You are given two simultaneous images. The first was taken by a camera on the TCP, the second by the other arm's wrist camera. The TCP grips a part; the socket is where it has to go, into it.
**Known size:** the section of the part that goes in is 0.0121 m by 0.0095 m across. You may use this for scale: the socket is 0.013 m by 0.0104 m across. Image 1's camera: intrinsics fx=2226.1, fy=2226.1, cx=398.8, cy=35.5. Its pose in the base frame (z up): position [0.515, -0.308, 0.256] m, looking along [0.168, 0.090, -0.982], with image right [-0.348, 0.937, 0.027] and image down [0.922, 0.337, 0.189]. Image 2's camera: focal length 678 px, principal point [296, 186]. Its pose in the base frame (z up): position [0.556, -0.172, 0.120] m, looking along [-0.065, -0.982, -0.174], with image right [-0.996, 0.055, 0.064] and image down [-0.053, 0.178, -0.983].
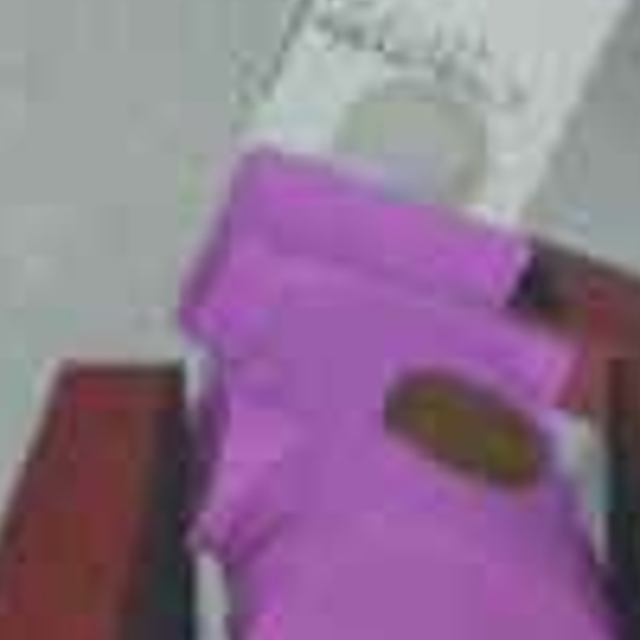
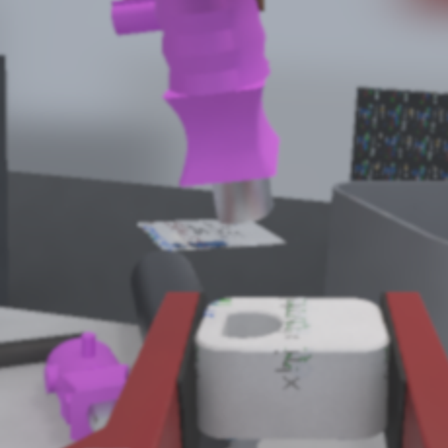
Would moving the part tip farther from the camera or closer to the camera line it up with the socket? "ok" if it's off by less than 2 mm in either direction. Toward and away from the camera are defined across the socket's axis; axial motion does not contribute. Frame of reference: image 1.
ok

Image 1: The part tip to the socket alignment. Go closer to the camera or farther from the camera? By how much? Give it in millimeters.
farther, 1 mm

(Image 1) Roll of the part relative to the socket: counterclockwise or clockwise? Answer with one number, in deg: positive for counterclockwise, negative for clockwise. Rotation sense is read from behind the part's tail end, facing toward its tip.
0

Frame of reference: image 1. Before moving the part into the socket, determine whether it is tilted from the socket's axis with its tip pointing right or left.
left

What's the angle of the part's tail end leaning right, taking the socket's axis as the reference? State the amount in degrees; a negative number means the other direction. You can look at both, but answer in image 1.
8

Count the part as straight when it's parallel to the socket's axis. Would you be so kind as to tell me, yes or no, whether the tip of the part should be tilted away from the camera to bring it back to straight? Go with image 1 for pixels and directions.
Yes
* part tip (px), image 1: [336, 216]
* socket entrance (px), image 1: [410, 156]
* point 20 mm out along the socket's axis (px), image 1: [412, 235]
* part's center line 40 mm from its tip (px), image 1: [408, 544]
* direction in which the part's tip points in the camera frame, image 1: [-0.13, -0.41, 0.90]
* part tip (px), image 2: [240, 211]
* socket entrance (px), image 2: [245, 323]
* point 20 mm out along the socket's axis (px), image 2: [244, 213]
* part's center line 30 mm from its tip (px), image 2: [214, 45]
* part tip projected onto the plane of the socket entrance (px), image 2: [242, 311]
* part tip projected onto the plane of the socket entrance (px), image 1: [342, 142]

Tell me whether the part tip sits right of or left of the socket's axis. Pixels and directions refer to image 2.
left

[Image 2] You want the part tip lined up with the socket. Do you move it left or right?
right
